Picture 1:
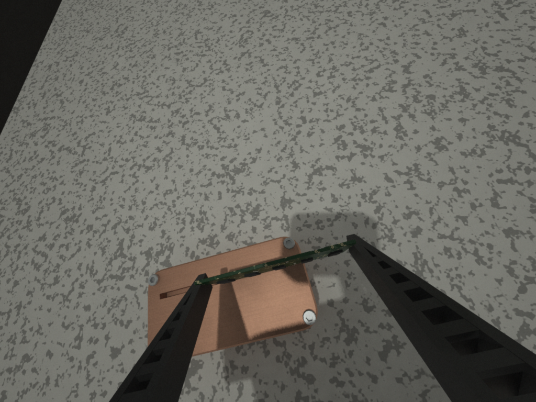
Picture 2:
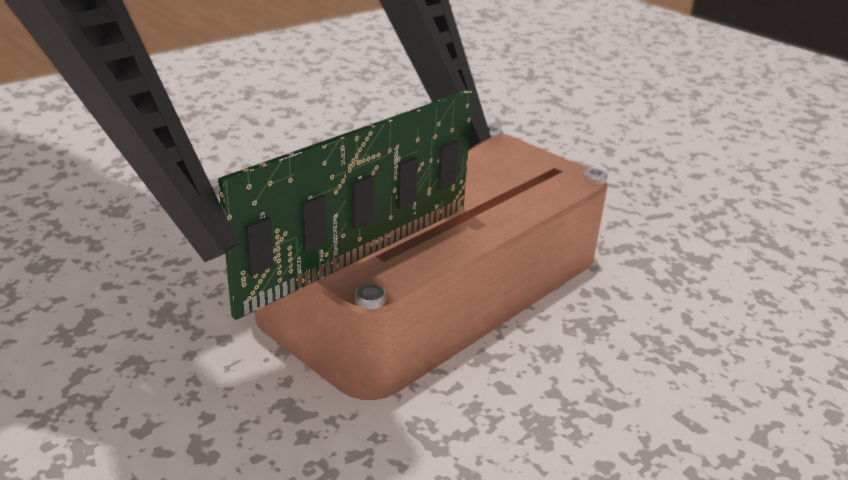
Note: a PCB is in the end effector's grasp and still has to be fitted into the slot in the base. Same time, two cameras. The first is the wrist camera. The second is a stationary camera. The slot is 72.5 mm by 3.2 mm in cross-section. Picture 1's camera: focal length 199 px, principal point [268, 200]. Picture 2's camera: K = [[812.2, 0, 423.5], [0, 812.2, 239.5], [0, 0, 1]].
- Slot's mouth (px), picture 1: [215, 282]
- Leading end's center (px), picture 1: [281, 266]
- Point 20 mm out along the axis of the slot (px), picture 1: [198, 282]
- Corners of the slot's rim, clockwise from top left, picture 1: [159, 293], [272, 264], [273, 269], [159, 299]
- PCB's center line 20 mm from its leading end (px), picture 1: [276, 264]
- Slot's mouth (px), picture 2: [478, 209]
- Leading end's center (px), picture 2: [360, 257]
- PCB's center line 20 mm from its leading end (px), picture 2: [361, 182]
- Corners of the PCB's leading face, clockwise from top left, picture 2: [237, 314], [455, 209], [459, 211], [241, 318]
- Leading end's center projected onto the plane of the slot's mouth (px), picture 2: [360, 264]
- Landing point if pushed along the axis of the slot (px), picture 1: [281, 267]
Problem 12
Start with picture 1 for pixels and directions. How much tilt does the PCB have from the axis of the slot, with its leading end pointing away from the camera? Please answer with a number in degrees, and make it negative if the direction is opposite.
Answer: 0
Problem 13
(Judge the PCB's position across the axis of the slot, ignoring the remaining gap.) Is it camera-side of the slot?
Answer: Yes.
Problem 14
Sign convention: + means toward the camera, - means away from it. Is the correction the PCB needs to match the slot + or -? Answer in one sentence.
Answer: The correction is -.
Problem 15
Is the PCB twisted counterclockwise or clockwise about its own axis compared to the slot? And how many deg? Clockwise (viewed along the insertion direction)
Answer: 0 degrees
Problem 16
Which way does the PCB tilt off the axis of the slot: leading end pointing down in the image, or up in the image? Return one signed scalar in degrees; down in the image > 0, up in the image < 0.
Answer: 0
